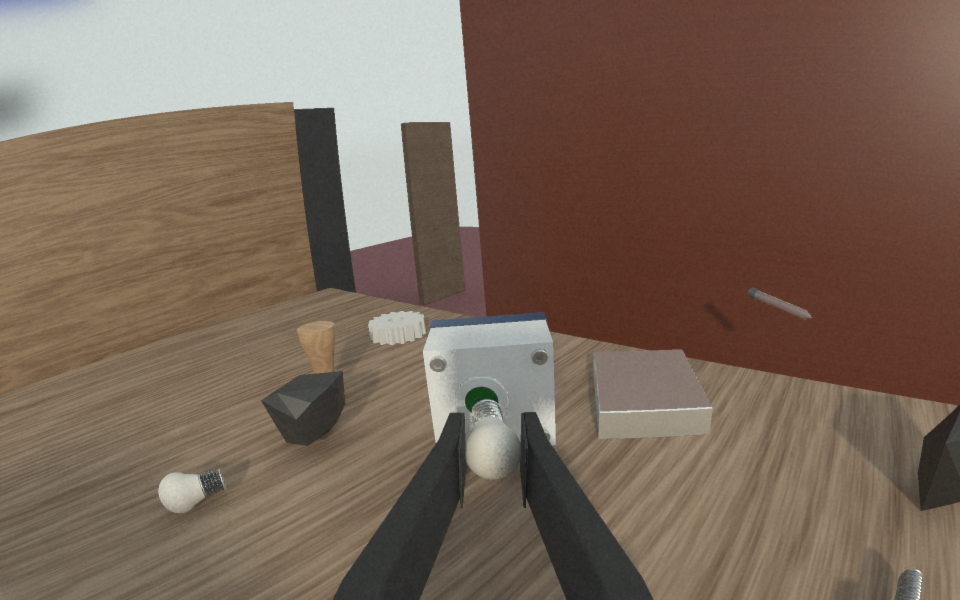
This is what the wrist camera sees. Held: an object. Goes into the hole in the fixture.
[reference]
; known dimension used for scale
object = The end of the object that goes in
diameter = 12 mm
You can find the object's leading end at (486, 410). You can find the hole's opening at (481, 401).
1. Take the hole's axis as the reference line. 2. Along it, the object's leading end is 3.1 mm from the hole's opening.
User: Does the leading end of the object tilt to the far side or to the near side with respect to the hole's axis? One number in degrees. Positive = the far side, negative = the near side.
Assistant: -7

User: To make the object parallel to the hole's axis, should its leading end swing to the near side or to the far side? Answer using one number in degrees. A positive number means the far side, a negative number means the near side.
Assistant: 7

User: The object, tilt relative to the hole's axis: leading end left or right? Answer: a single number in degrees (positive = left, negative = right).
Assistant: 6

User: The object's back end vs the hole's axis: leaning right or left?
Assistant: right

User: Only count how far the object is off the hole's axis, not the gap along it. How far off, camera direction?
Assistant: 2.5 mm too far from the camera.
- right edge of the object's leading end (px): (500, 410)
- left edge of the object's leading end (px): (471, 411)
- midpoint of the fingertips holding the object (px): (493, 441)
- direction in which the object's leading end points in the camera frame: [-0.09, -0.39, 0.92]
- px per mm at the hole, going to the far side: 2.2
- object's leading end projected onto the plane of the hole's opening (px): (486, 406)
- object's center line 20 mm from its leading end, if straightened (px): (485, 437)
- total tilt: 9°
